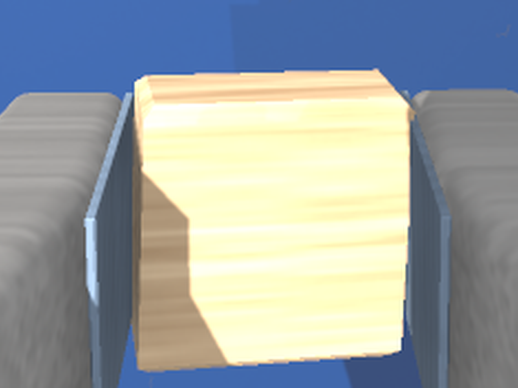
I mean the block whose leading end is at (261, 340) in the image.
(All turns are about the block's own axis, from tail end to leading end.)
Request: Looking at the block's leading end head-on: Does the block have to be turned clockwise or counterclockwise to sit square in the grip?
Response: Counterclockwise
